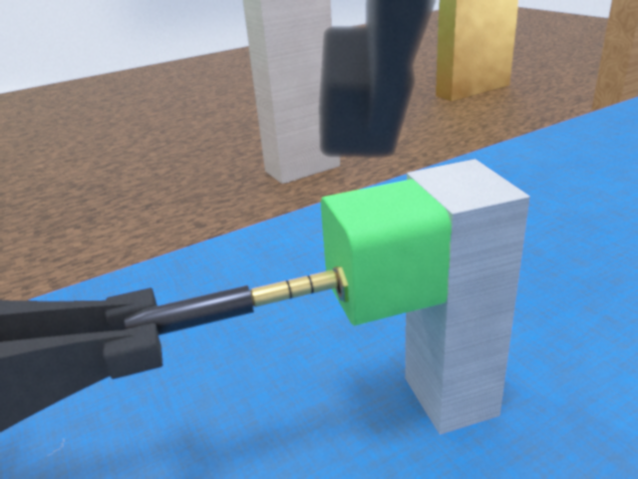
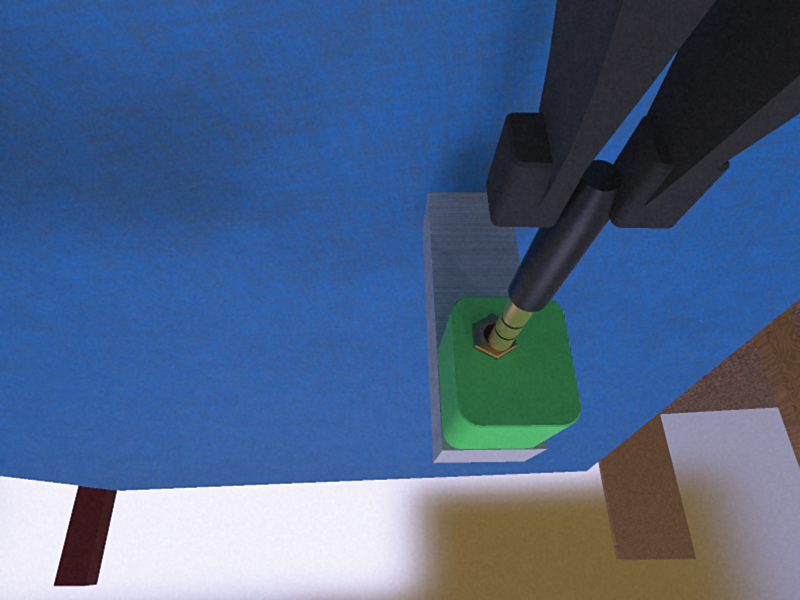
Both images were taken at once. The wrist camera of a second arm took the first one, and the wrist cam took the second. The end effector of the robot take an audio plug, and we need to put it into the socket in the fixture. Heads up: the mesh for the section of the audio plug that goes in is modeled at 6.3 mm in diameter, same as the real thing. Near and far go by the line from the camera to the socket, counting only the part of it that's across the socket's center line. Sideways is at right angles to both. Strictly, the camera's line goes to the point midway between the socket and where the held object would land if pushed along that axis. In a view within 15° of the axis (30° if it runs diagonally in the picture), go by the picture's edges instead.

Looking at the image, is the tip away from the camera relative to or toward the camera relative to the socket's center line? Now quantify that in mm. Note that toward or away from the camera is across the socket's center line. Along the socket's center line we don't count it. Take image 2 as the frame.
toward, 1.3 mm

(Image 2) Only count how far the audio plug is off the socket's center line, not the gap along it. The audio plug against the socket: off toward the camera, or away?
toward the camera

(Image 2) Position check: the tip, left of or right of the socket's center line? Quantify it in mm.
right, 2.0 mm

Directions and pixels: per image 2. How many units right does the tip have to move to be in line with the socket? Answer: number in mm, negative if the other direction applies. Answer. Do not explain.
-2.0

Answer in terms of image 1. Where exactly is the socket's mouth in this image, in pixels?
(338, 285)

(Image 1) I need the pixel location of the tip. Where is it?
(336, 278)

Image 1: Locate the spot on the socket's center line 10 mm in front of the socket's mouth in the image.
(310, 291)

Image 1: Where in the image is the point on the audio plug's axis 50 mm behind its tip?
(190, 313)

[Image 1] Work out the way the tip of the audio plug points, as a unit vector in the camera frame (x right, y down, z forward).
[0.95, -0.21, 0.21]

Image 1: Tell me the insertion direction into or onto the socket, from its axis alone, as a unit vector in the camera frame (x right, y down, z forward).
[0.95, -0.21, 0.21]

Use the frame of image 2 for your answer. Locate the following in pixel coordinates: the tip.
(499, 341)

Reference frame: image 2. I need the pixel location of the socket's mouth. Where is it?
(495, 334)

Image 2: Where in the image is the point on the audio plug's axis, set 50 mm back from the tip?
(558, 245)

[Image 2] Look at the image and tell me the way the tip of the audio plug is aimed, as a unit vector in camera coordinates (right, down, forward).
[-0.04, 0.44, 0.90]

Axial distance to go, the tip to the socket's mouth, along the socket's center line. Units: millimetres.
0.2 mm

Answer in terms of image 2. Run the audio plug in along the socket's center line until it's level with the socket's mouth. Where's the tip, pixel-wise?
(499, 341)

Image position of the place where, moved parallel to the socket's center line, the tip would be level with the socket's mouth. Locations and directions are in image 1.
(336, 278)
